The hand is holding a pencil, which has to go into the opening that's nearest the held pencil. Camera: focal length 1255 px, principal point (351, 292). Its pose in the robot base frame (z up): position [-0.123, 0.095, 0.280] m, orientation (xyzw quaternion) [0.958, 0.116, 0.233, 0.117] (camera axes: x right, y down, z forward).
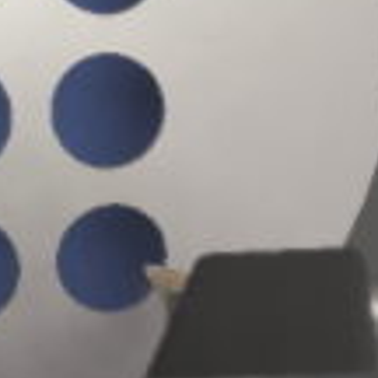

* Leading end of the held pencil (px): (147, 267)
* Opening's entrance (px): (112, 259)
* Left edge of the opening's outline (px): (56, 265)
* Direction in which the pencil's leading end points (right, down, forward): [-0.47, -0.26, 0.85]
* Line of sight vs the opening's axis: 21°
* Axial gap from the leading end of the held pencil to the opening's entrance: 7 mm
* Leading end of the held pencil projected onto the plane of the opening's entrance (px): (134, 255)
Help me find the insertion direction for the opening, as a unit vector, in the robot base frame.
[0.00, 0.00, -1.00]
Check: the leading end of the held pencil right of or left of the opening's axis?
Right
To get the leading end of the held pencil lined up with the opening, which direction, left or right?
Left
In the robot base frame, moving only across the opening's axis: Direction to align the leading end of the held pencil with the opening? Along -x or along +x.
-x
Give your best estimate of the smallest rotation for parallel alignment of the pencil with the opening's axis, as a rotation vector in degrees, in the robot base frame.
[1, -3, 0]
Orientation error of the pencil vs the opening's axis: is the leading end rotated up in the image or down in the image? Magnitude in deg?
1° down
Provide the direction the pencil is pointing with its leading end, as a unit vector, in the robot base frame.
[-0.05, -0.03, -1.00]
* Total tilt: 3°
